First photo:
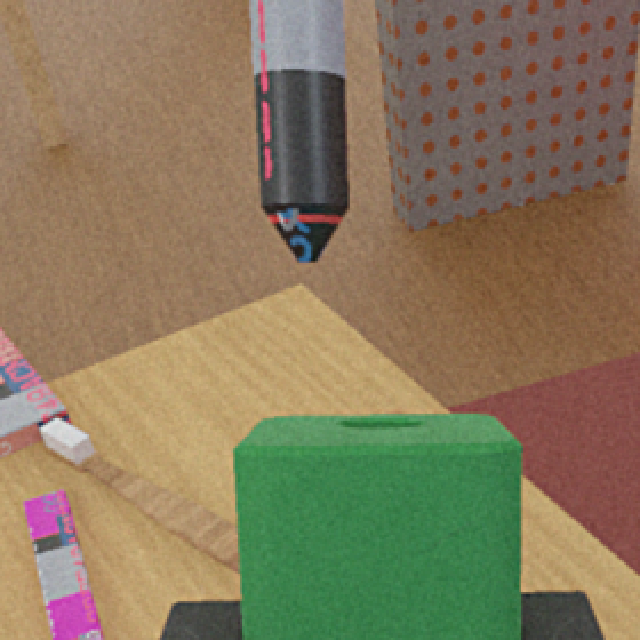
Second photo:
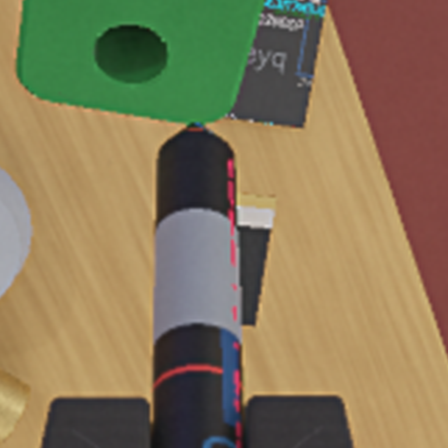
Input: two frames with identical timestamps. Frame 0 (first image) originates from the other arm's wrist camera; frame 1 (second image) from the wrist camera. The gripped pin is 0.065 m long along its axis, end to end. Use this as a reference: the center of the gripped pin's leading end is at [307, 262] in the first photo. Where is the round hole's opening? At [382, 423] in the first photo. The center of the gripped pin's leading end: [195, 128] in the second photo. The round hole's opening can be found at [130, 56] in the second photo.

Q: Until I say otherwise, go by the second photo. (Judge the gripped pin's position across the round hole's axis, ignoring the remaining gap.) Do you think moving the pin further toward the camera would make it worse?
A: Yes
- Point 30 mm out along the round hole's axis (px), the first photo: [375, 131]
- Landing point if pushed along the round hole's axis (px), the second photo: [195, 34]
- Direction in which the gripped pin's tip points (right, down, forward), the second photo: [-0.05, -0.79, 0.61]

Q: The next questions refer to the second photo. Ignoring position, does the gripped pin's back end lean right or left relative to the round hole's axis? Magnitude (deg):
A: 0.1° right
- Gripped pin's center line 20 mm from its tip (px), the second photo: [196, 258]
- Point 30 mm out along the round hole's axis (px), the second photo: [122, 234]
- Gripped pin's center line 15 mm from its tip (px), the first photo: [301, 101]
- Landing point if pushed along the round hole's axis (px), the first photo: [313, 429]

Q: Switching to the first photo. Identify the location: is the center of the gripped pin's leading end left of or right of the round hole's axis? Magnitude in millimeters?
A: 7.2 mm left

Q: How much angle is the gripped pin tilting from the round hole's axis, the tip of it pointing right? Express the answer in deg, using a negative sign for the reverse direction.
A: 0.1
